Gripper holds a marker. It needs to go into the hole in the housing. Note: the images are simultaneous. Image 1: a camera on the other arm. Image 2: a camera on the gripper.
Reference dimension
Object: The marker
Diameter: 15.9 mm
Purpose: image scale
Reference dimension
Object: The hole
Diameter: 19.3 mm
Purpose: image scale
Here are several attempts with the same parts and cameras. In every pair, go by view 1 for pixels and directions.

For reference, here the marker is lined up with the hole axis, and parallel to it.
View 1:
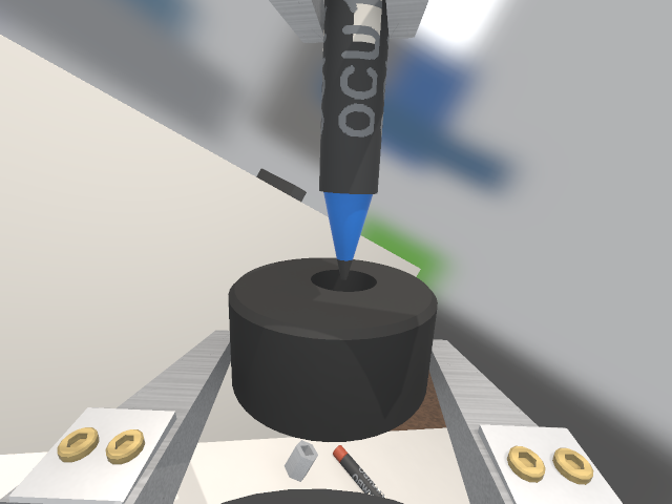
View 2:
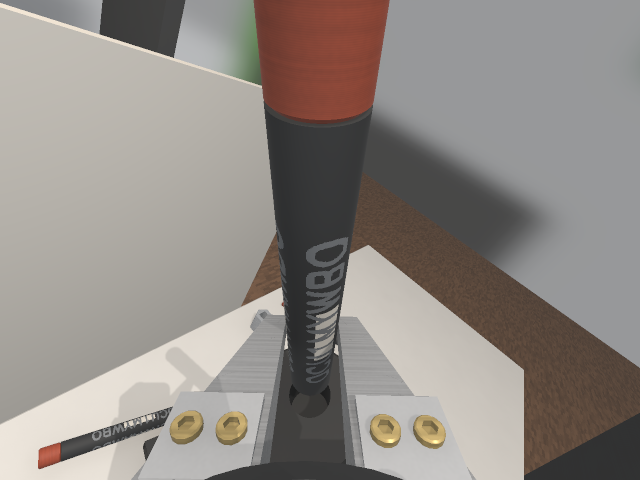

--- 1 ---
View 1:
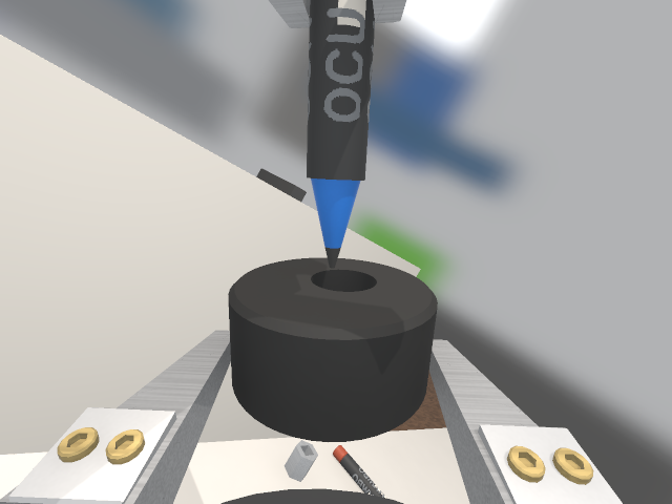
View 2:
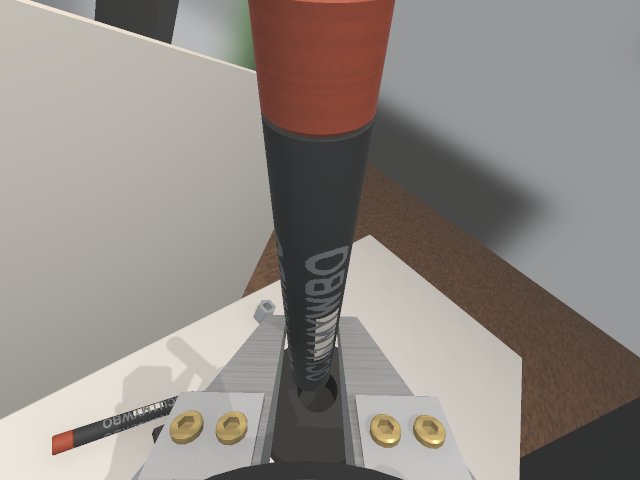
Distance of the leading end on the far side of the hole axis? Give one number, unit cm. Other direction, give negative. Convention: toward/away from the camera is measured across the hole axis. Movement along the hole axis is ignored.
+0.04

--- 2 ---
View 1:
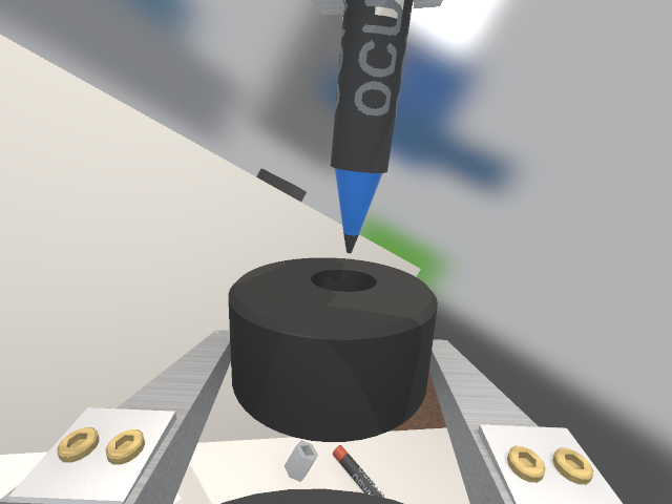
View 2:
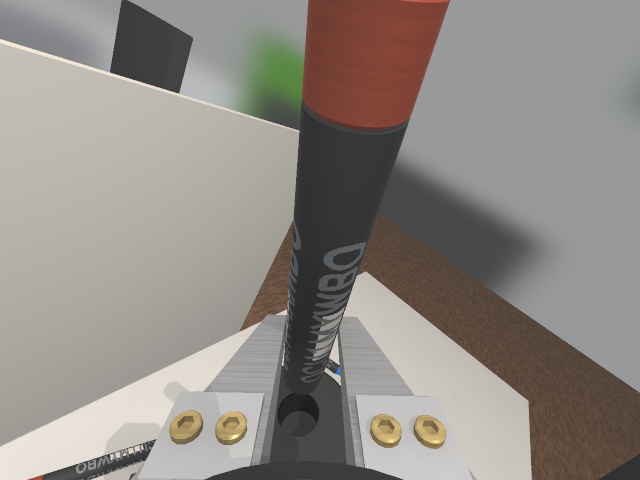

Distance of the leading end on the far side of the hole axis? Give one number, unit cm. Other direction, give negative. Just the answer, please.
+0.64

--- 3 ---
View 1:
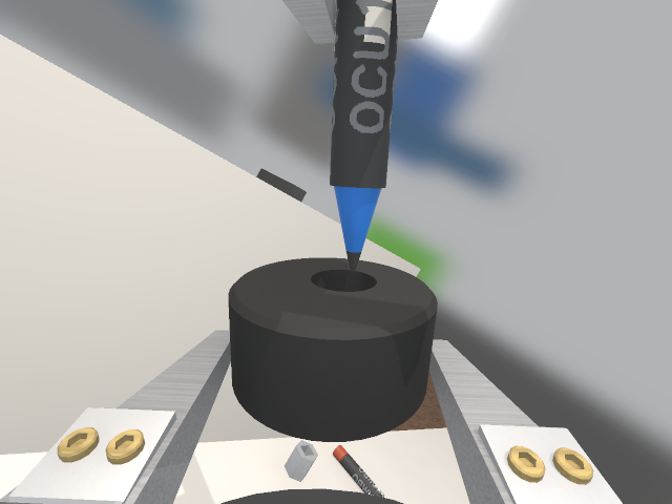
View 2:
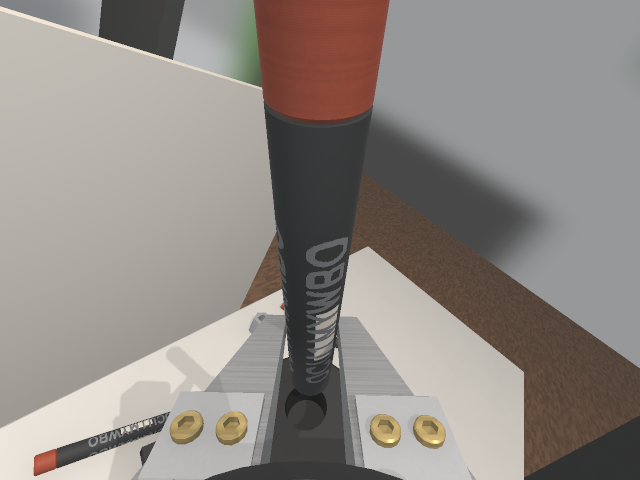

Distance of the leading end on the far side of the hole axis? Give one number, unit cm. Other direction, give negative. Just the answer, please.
+0.43

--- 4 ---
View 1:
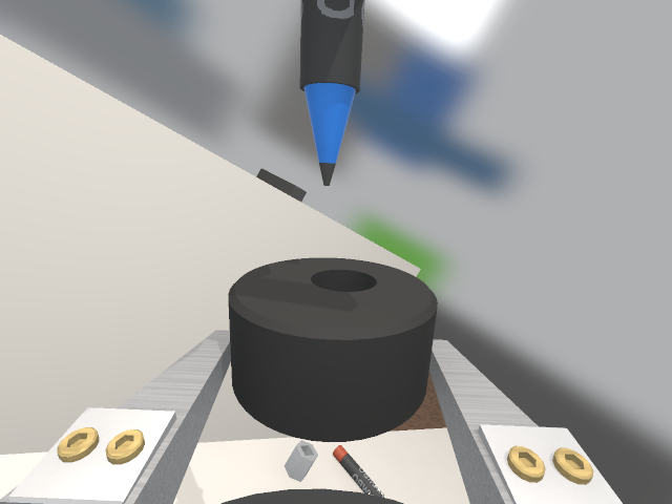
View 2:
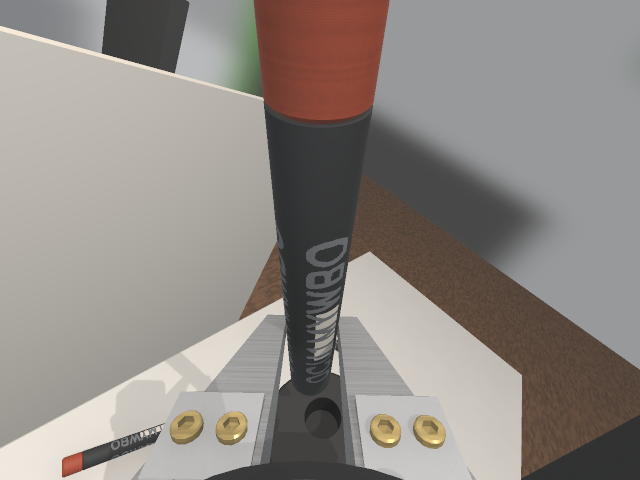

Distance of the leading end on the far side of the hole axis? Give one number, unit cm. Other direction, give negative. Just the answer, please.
+0.46

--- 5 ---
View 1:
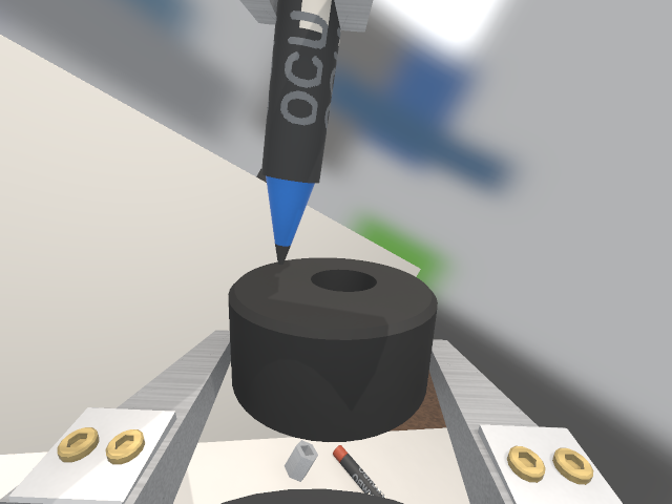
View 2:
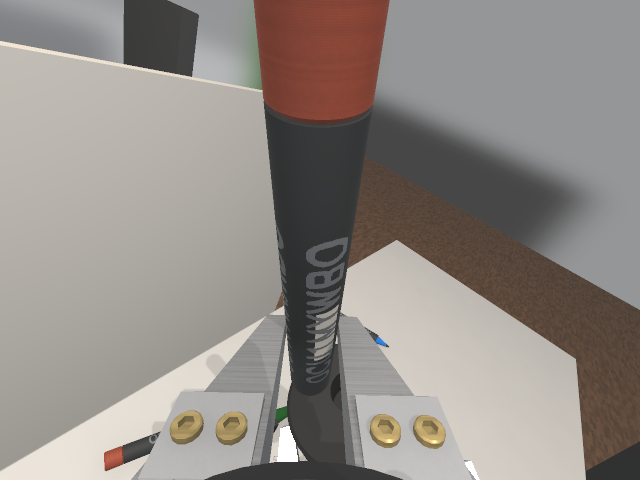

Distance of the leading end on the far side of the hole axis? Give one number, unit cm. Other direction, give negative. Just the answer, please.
+0.39
